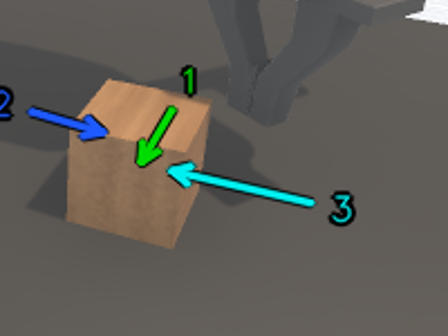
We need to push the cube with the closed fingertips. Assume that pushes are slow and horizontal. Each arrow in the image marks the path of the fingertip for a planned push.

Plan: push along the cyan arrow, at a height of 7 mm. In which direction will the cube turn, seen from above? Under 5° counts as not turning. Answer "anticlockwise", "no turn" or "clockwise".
anticlockwise
